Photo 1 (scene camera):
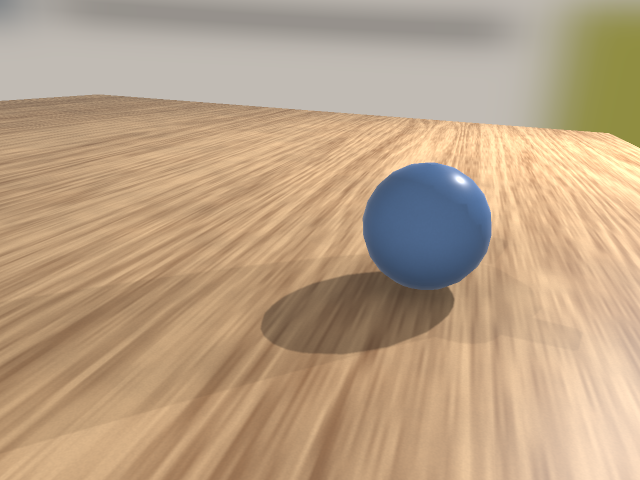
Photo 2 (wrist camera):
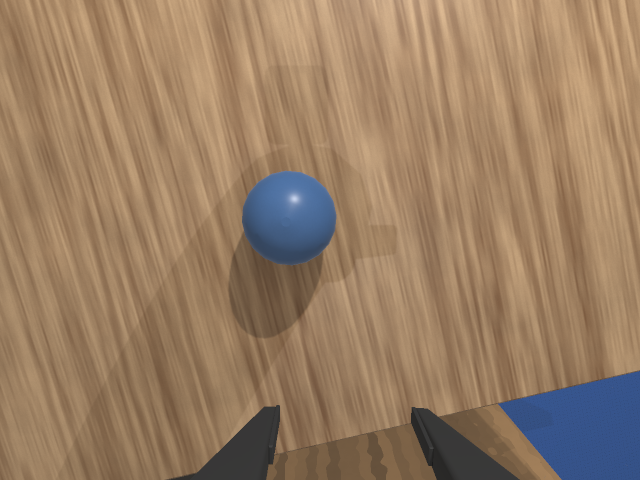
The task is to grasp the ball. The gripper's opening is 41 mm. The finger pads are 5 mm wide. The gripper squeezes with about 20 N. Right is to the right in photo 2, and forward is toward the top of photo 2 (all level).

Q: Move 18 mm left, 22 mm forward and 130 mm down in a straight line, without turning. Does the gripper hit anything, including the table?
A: No.
